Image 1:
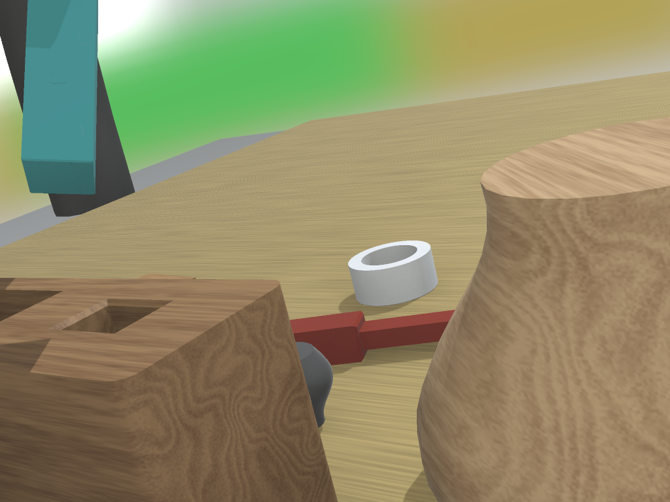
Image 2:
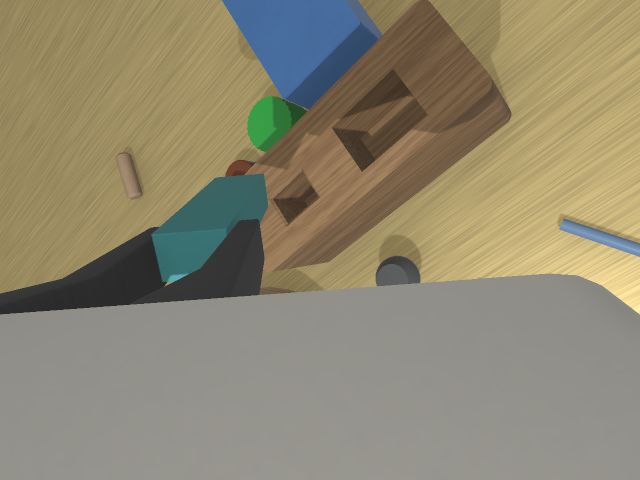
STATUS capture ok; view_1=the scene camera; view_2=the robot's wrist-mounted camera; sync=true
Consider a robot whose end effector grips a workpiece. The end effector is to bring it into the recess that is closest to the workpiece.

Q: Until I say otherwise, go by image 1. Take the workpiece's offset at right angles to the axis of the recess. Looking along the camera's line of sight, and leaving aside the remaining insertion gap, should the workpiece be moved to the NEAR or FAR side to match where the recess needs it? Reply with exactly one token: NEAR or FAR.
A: FAR

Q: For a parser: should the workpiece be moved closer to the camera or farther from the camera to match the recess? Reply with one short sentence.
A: It should be moved farther from the camera.

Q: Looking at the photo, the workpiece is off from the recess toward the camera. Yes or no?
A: Yes

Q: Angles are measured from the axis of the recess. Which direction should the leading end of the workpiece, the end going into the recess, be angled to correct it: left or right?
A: right

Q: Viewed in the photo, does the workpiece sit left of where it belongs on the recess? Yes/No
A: Yes

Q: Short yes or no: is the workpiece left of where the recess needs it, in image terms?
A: Yes

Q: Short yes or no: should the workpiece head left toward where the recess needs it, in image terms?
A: No

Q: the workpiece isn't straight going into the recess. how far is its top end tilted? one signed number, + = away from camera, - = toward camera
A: +28°
